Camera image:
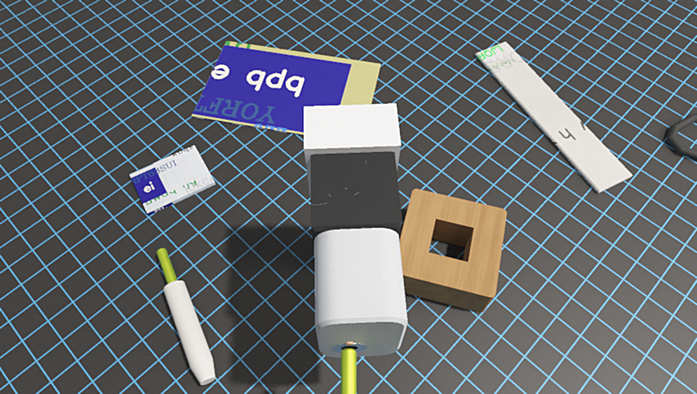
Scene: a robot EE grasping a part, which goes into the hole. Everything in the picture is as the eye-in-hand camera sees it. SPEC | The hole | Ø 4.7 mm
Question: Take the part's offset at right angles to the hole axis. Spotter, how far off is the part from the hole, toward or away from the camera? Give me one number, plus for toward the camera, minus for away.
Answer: +3.2 mm

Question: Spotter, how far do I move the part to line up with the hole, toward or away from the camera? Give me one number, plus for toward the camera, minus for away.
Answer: -3.2 mm

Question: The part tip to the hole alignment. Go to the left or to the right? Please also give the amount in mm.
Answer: 0.3 mm right

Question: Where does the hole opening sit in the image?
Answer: (349, 348)

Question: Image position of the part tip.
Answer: (348, 349)

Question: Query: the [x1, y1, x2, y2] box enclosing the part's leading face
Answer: [343, 348, 353, 350]

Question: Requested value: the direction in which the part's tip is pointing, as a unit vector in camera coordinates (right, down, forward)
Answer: [0.00, -0.87, 0.50]

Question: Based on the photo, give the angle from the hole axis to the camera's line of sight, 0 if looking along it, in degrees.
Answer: 75

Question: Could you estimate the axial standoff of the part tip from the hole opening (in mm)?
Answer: 1.2

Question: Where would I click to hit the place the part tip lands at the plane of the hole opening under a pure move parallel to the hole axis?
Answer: (348, 344)

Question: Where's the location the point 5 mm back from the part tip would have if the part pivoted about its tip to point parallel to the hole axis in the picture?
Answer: (349, 369)

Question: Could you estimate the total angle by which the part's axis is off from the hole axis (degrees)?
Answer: 3
